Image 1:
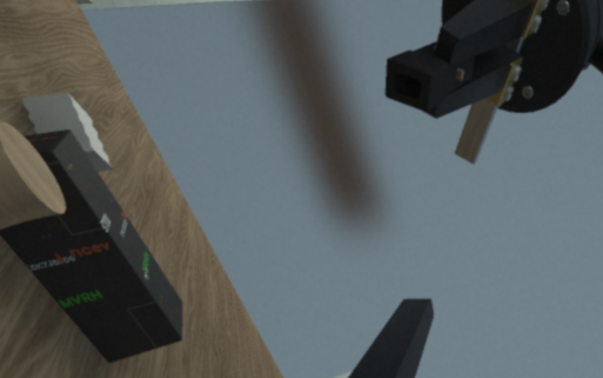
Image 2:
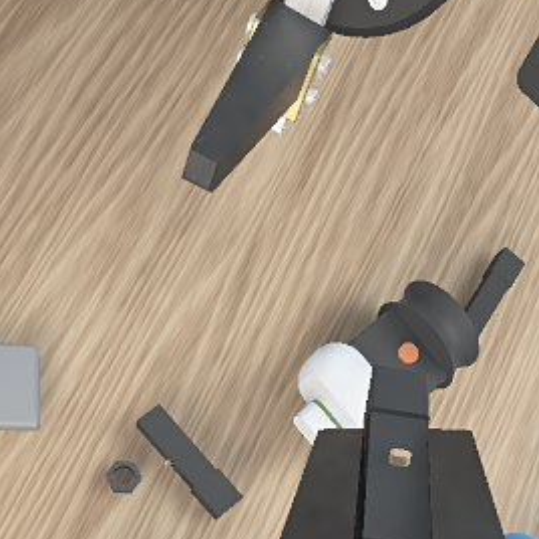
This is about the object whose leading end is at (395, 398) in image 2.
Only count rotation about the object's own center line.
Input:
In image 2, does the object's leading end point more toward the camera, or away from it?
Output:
Away
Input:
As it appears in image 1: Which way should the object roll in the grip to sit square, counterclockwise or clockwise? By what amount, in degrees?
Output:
10.0° clockwise
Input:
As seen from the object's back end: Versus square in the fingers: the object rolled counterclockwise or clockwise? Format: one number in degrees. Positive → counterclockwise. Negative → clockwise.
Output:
-10.0
